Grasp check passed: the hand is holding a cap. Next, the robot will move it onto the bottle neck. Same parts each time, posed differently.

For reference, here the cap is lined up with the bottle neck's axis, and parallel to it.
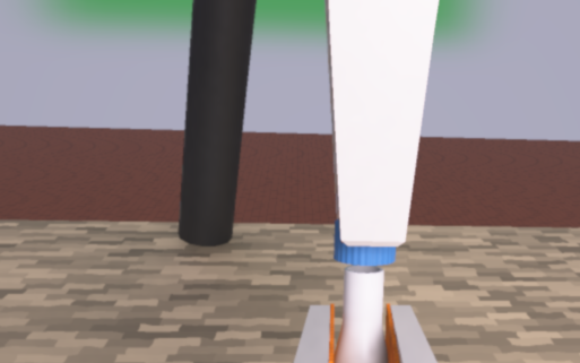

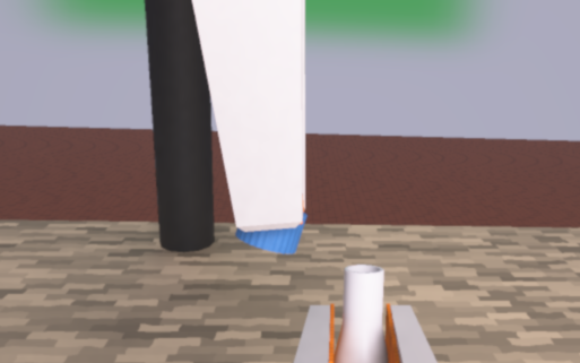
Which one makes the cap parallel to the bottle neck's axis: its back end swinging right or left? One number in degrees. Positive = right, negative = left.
-16

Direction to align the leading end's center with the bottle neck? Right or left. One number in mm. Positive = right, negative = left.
+30.9

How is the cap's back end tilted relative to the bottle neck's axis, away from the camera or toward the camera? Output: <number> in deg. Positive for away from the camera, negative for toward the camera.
-1

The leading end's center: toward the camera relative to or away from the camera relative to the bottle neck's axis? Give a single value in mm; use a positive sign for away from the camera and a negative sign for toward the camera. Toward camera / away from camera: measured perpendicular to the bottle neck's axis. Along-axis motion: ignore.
-1.7
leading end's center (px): [265, 242]
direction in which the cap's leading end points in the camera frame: [-0.30, 0.95, 0.10]
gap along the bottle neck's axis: 8.0 mm

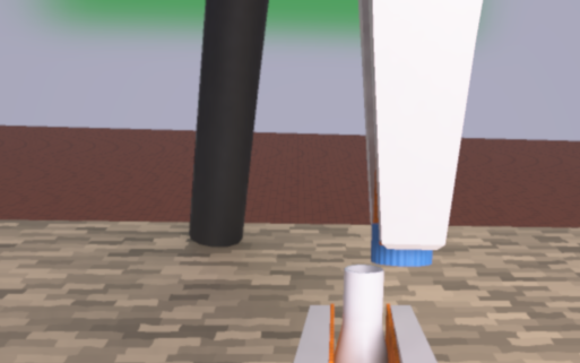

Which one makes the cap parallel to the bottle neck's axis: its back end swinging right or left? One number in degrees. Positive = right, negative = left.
+1

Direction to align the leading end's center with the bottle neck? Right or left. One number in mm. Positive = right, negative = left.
-11.6

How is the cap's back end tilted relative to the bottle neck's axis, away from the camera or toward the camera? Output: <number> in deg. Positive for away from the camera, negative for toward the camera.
+5

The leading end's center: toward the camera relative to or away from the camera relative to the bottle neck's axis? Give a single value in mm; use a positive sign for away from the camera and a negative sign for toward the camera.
+2.0
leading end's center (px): [401, 262]
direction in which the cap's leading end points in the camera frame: [-0.02, 1.00, 0.02]
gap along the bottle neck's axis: 2.3 mm

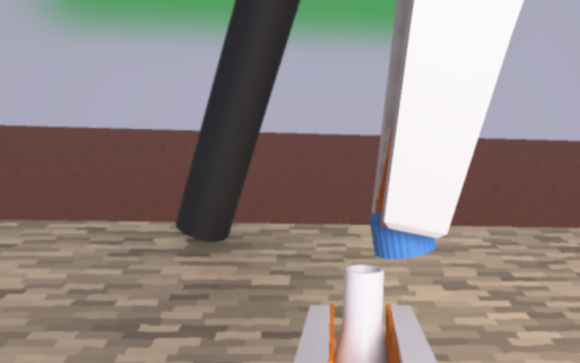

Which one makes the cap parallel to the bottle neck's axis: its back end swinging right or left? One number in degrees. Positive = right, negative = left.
+11

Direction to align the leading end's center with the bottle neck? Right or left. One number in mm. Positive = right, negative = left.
-12.7

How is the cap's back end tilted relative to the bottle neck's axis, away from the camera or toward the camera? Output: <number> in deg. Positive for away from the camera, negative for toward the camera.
-4
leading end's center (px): [405, 249]
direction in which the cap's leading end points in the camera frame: [0.16, 0.97, 0.16]
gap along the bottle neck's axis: 6.5 mm

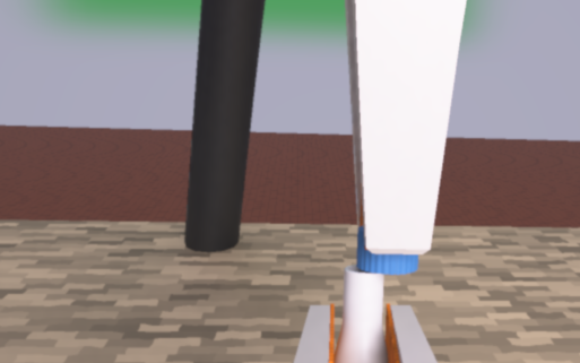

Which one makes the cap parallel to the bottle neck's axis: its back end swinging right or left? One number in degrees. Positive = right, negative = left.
0

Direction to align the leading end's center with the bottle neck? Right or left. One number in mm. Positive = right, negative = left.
-7.2

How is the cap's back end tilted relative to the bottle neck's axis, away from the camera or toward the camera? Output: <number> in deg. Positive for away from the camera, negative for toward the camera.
-2

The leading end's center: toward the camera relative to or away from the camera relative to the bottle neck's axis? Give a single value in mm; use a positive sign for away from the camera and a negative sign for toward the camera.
+0.8
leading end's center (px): [386, 266]
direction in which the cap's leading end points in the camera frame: [-0.03, 0.99, 0.13]
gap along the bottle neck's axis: 0.9 mm

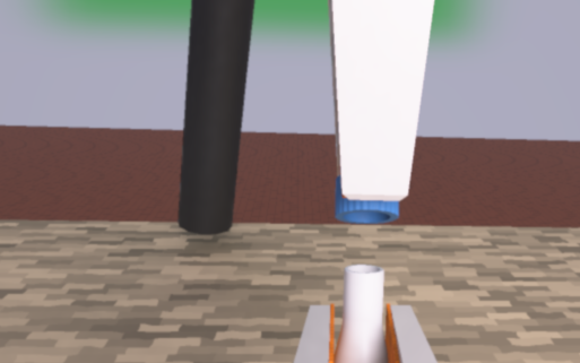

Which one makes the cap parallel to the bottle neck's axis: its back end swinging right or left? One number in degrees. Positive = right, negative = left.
+2

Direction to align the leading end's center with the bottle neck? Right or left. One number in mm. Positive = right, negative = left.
-0.3

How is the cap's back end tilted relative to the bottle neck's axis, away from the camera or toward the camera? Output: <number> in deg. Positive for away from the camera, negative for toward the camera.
+21

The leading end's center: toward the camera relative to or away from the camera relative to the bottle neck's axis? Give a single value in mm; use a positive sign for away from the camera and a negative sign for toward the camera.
-4.0
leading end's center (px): [366, 217]
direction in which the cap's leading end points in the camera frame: [-0.01, 0.97, -0.26]
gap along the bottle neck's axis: 17.0 mm

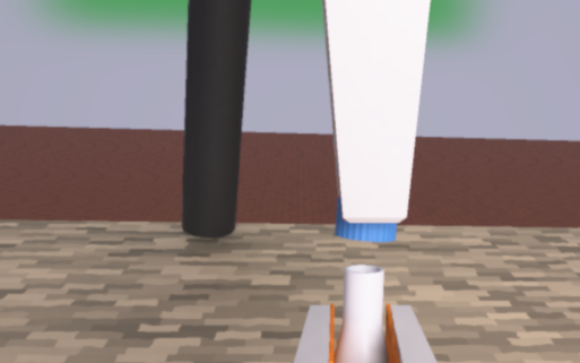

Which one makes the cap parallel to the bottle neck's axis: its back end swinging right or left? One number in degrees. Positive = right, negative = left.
-3

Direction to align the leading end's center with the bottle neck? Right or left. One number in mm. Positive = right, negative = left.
0.0

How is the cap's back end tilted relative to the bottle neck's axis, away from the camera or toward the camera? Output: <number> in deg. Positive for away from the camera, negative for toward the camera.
+2

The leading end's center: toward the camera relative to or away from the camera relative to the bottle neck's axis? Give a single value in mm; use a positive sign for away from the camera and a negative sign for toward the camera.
+2.3
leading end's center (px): [365, 236]
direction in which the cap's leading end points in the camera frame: [-0.08, 0.99, 0.07]
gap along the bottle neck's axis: 9.9 mm

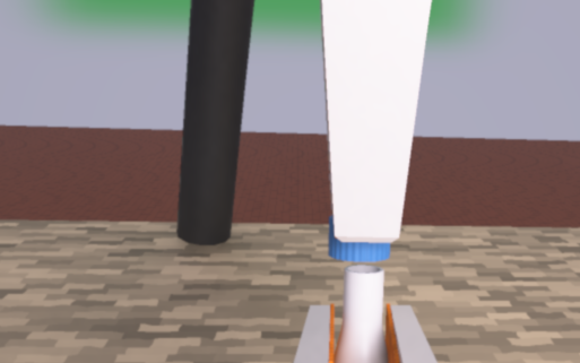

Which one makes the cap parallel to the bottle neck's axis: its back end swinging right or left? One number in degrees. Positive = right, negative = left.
0

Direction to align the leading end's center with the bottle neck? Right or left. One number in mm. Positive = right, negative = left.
+1.8

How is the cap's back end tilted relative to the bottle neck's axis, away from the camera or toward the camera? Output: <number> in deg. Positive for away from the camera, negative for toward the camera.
0

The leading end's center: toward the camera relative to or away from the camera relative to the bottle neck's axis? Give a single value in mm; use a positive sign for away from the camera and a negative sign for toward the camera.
-0.1
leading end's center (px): [358, 255]
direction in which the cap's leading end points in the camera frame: [-0.03, 0.99, 0.10]
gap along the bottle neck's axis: 4.3 mm
